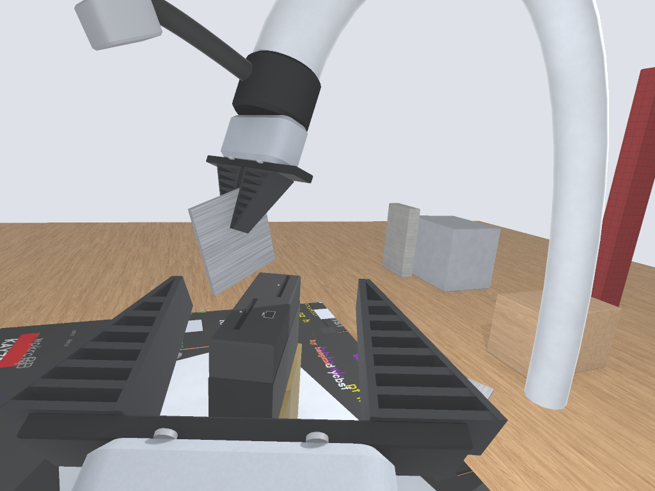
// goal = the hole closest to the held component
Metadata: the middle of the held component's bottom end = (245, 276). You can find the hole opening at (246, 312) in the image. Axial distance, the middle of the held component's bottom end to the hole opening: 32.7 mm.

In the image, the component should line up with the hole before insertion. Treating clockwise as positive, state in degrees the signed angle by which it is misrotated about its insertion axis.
+37°

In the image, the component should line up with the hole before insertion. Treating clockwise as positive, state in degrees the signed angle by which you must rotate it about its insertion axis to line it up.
-37°

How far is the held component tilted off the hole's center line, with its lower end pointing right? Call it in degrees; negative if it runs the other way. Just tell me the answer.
12

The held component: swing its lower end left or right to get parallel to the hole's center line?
left

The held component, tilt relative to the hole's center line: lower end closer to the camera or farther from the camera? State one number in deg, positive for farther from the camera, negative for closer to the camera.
13

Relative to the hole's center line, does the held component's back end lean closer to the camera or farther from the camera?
closer

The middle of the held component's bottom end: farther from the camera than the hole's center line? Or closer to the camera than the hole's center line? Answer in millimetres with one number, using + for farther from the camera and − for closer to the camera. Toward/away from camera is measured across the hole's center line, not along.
-0.6
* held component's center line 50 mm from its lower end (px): (232, 221)
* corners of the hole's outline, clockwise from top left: (253, 298), (258, 298), (239, 329), (232, 329)
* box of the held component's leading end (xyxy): [212, 258, 275, 296]
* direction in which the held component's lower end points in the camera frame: [0.10, 0.87, 0.48]
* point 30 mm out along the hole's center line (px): (247, 278)
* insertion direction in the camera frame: [-0.06, 0.97, 0.25]
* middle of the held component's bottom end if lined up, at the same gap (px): (247, 275)
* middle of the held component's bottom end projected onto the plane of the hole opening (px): (245, 312)
